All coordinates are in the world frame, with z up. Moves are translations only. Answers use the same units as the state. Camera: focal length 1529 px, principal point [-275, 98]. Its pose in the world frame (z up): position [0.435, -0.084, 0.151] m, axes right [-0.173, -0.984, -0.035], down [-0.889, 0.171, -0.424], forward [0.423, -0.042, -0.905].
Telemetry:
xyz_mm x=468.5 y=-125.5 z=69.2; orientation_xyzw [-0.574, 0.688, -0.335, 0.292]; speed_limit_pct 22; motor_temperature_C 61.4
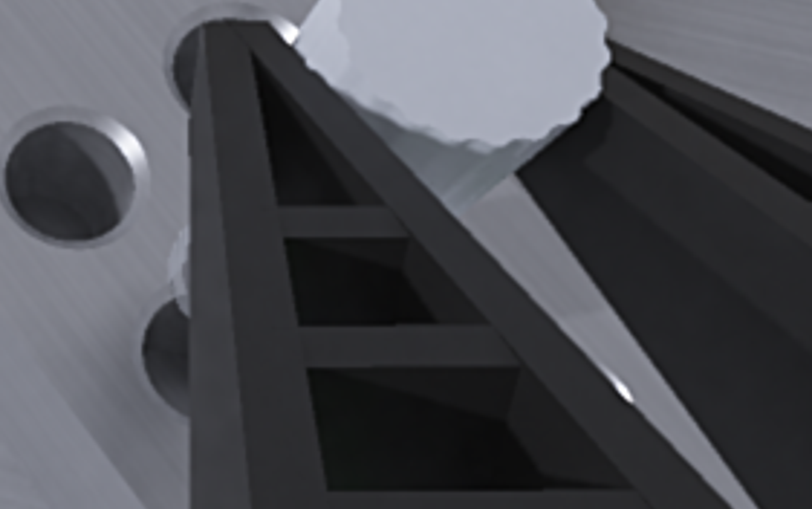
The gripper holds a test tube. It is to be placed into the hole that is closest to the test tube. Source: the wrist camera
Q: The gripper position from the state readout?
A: x=468.5 y=-125.5 z=69.2
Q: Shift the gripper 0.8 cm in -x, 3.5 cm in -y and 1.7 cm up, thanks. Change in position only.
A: x=-8.0 y=-35.0 z=17.0
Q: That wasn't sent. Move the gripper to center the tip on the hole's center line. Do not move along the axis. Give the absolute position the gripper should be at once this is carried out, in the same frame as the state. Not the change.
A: x=466.0 y=-126.1 z=69.2
